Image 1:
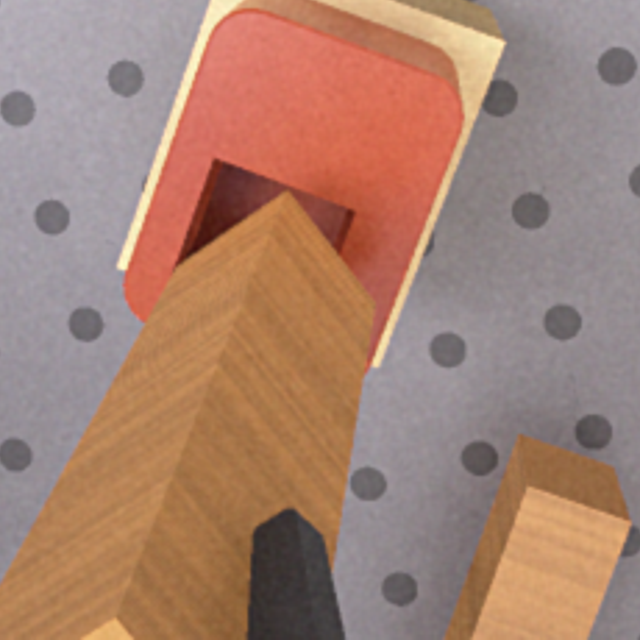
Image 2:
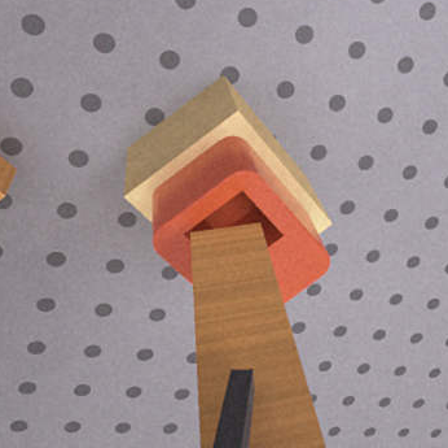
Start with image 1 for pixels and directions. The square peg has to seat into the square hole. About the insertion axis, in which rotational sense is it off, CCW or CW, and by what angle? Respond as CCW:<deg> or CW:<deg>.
CW:33
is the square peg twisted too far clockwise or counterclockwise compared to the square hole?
clockwise
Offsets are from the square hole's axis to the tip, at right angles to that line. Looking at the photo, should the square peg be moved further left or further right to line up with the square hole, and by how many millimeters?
Further left, 4.7 mm
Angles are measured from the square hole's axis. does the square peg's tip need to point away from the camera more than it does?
yes
